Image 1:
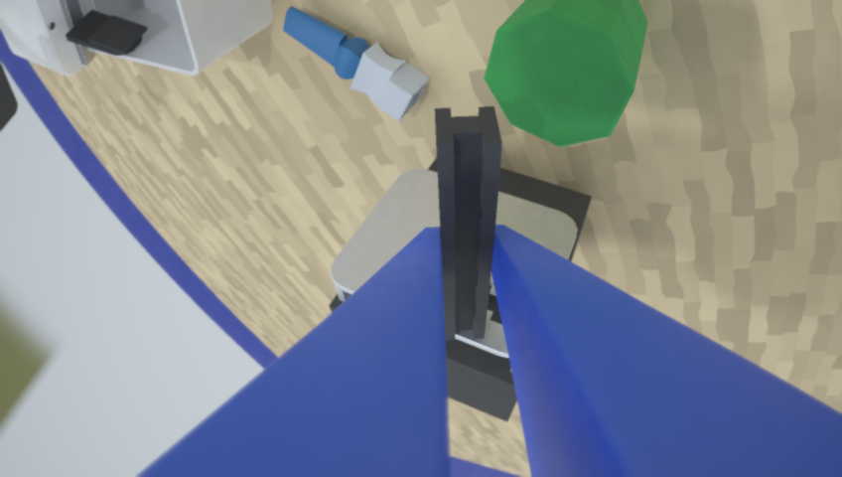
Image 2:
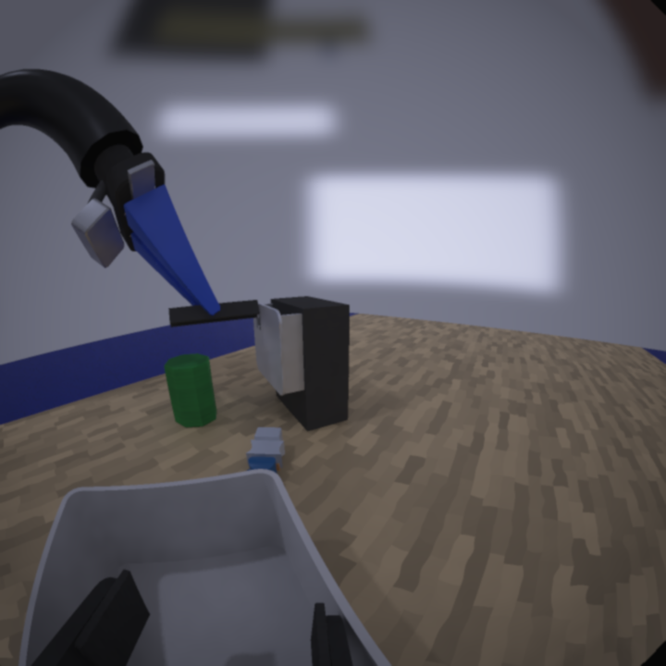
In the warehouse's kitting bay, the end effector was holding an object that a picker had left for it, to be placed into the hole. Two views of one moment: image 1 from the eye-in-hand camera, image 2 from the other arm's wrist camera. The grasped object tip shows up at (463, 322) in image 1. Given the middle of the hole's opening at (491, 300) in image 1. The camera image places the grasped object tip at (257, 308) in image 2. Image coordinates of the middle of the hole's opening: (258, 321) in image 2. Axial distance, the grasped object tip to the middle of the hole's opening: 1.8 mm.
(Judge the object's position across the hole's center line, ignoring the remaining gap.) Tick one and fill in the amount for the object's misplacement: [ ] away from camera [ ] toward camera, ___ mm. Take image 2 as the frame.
Toward camera, 7 mm

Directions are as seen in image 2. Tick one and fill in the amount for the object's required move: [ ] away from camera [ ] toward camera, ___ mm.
Away from camera, 7 mm

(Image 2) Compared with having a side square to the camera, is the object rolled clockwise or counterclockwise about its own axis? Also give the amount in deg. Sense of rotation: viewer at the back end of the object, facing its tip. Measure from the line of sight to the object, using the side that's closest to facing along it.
Unclear from this view: probably between 4 degrees clockwise and 29 degrees counterclockwise. I'd look again from closer, or from another side.

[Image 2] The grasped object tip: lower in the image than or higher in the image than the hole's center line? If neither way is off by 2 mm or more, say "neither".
higher

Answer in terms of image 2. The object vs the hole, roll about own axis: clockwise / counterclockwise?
counterclockwise

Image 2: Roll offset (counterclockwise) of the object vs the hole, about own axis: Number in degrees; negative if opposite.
27

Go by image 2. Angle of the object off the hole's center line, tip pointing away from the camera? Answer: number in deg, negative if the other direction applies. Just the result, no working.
1

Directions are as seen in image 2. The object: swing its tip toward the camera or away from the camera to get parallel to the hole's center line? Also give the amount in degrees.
toward, 1 degree
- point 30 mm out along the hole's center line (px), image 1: (499, 241)
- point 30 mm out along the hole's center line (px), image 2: (224, 325)
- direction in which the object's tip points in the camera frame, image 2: [0.88, -0.11, 0.45]
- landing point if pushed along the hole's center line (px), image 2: (259, 308)
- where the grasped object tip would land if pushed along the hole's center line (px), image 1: (463, 325)
